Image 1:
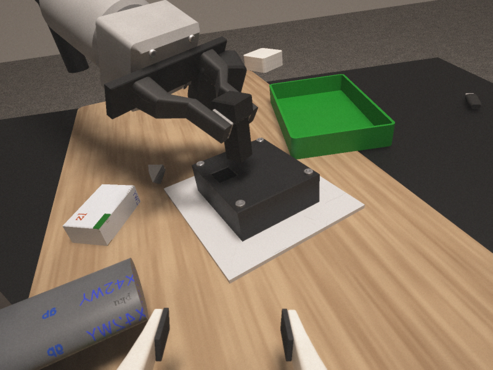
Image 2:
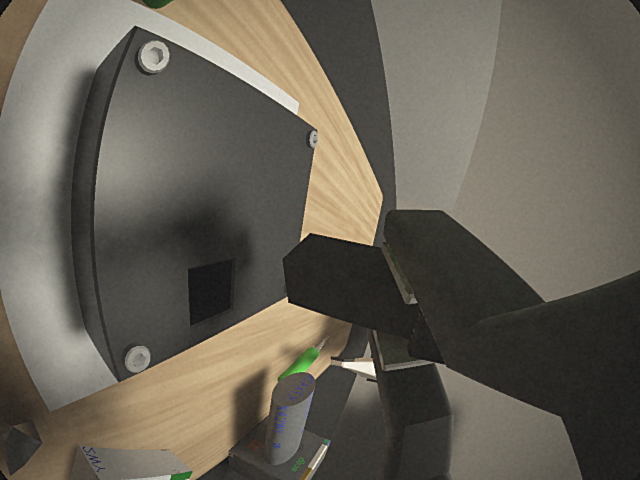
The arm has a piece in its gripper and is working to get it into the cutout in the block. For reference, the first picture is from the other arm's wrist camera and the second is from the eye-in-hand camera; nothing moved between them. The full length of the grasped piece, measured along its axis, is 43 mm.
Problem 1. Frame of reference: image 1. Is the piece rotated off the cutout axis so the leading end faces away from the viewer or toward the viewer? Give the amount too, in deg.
0°

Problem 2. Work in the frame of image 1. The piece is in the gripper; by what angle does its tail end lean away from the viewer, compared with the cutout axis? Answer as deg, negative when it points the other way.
0

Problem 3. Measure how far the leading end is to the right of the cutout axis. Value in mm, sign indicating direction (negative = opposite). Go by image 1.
13.1

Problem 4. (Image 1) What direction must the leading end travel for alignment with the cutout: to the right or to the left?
left

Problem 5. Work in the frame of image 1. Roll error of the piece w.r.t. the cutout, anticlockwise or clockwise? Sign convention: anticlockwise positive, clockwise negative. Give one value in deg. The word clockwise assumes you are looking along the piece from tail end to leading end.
22

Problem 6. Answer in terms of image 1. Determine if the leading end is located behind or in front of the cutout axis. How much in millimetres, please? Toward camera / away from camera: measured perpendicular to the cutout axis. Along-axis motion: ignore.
7.3 mm in front
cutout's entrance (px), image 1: (224, 174)
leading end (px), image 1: (239, 156)
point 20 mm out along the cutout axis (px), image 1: (219, 150)
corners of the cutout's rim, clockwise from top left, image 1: (210, 173), (227, 166), (237, 174), (219, 182)
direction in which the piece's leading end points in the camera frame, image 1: [0.11, 0.81, 0.58]
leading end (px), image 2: (299, 267)
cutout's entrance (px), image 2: (213, 292)
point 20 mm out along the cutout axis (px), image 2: (279, 322)
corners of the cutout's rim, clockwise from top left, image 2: (190, 270), (234, 260), (231, 309), (192, 327)
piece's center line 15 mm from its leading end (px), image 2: (358, 283)
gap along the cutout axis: 17.0 mm
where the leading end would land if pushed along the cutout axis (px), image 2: (246, 251)
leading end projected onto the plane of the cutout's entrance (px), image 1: (242, 176)
